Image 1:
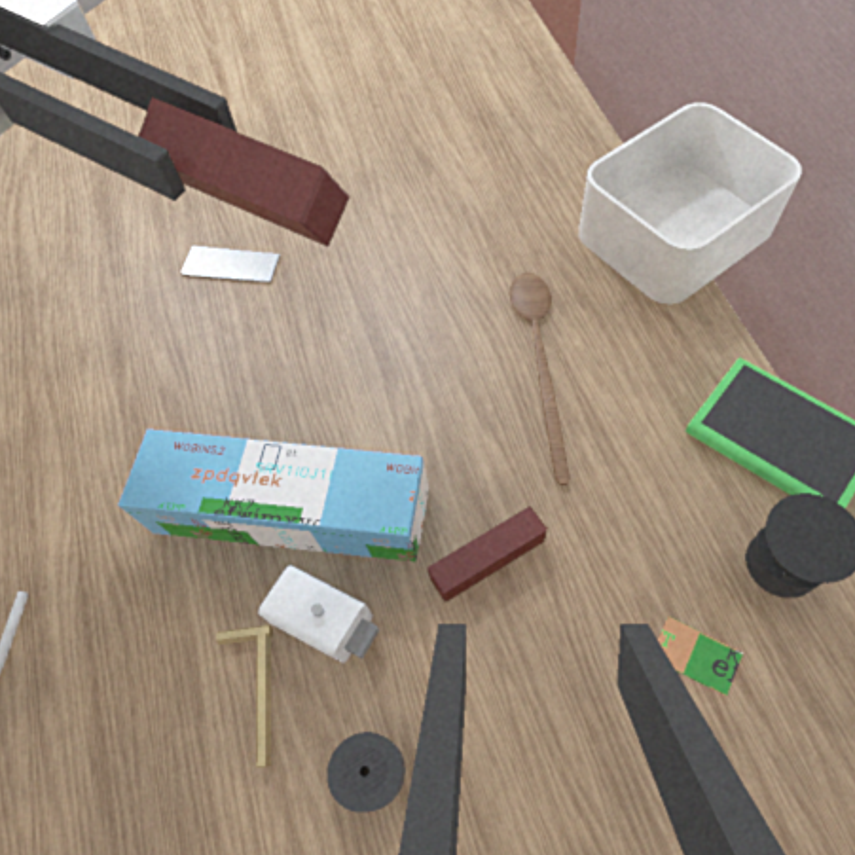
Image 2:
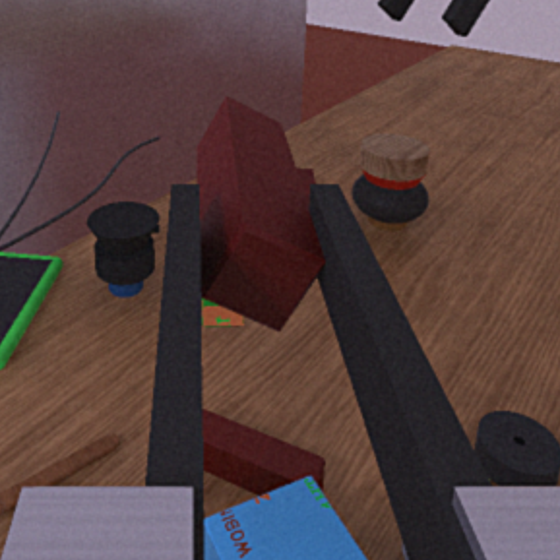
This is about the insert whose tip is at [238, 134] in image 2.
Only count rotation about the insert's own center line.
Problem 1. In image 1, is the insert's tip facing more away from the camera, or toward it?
Toward

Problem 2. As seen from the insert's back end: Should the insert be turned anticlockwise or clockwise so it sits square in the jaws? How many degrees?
Anticlockwise, 28°
